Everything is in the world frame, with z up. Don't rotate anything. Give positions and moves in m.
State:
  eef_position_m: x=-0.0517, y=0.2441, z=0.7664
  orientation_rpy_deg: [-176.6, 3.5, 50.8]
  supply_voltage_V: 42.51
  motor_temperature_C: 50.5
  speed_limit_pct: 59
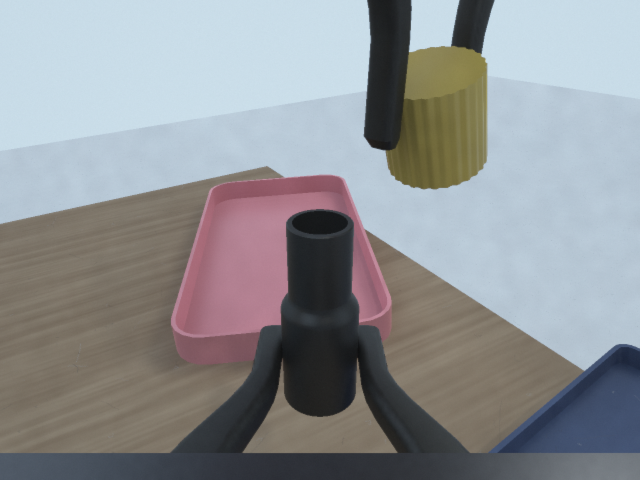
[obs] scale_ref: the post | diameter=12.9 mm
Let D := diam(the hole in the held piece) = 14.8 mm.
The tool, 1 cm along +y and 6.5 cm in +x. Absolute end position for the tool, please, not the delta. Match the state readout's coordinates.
x=0.0133, y=0.2541, z=0.7664
